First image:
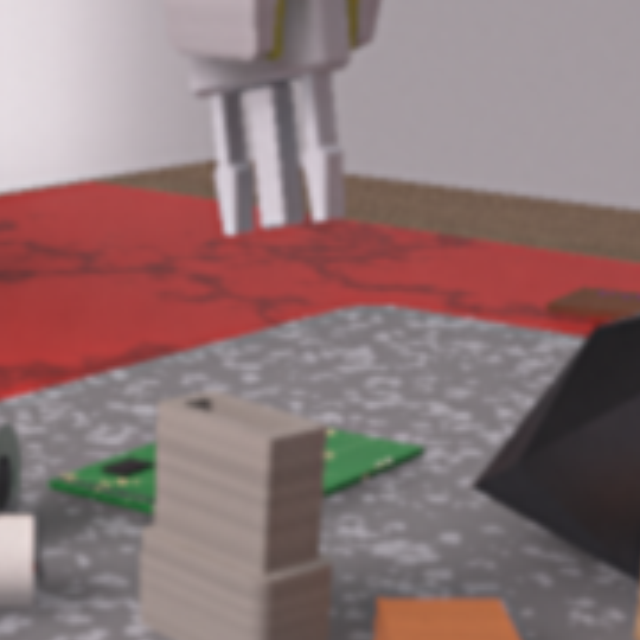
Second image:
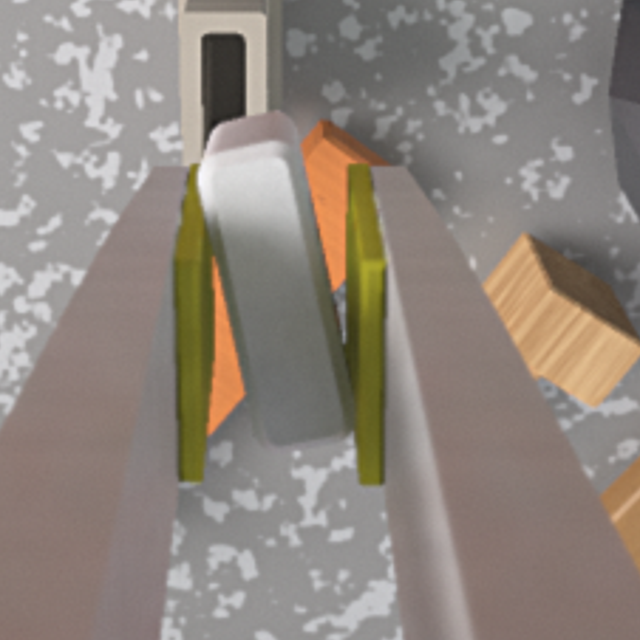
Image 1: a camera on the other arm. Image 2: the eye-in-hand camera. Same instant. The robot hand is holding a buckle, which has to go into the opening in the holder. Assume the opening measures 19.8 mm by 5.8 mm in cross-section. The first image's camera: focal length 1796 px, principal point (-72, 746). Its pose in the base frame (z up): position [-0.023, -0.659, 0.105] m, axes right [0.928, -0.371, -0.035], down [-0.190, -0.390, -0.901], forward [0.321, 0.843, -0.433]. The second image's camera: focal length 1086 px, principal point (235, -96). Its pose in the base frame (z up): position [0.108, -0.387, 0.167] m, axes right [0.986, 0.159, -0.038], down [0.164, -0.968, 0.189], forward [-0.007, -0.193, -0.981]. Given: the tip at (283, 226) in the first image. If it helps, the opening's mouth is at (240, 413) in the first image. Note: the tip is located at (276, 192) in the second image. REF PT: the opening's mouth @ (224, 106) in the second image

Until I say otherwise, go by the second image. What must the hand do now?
Tilt the buckle's tail end 13° away from the camera, pivoting on its tip. Twist it 12° clockwise, as seen from its tail end. Move the buckle 6.8 mm left and 0.8 mm away from the camera. Then slide it straight in.
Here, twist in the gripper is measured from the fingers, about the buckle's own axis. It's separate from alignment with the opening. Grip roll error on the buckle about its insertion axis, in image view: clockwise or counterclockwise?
counterclockwise
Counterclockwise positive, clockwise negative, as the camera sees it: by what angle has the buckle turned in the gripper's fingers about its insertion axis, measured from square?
12°
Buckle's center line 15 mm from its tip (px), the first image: (272, 113)
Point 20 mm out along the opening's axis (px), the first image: (246, 272)
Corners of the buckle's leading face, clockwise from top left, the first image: (224, 235), (245, 232), (345, 216), (324, 219)
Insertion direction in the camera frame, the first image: [0.03, 0.90, 0.43]
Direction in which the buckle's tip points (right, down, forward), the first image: [0.15, 0.96, 0.25]
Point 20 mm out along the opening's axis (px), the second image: (215, 172)
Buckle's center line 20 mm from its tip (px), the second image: (276, 245)
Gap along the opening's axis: 25.4 mm
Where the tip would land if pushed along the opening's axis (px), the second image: (276, 104)
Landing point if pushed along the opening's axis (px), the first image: (275, 405)
